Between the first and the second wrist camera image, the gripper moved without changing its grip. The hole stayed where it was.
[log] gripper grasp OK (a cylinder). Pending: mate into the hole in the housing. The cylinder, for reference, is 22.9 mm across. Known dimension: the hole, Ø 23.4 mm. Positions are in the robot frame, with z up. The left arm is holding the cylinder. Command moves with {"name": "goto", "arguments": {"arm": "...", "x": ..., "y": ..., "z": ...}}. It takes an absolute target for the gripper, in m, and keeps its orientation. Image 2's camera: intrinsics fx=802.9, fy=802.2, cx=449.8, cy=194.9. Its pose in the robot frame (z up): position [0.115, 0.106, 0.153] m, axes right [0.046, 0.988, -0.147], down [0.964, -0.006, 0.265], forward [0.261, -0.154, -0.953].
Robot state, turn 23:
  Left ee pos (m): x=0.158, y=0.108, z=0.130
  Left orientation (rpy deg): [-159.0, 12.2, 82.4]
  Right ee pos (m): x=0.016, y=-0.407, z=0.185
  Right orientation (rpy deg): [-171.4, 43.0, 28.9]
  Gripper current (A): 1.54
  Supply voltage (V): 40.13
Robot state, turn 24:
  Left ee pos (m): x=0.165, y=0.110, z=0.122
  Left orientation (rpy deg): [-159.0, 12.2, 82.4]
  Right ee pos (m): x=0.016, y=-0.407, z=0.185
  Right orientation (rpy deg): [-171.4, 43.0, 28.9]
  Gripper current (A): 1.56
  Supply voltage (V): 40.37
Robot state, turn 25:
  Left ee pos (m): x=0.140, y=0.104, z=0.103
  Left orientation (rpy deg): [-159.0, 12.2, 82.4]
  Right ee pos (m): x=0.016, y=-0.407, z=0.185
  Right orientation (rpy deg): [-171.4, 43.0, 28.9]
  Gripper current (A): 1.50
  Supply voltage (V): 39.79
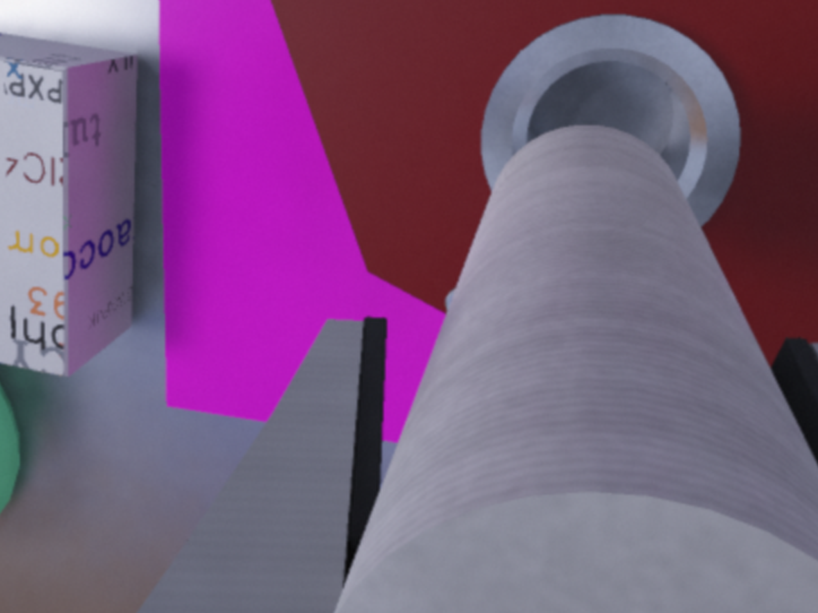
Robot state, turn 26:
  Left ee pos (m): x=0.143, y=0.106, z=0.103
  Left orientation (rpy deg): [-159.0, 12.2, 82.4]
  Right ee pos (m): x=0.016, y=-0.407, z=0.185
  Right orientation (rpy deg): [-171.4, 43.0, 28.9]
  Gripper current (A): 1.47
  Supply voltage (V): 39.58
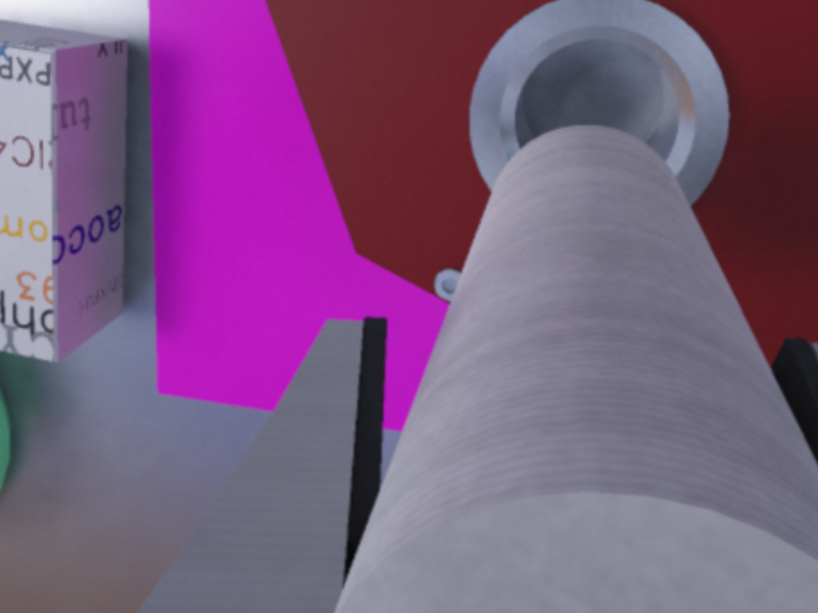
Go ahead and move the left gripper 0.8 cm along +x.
{"name": "goto", "arguments": {"arm": "left", "x": 0.151, "y": 0.106, "z": 0.103}}
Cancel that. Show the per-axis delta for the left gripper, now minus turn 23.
x=-0.015, y=-0.002, z=-0.027
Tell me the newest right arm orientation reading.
[-171.4, 43.0, 28.9]
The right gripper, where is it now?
x=0.016, y=-0.407, z=0.185
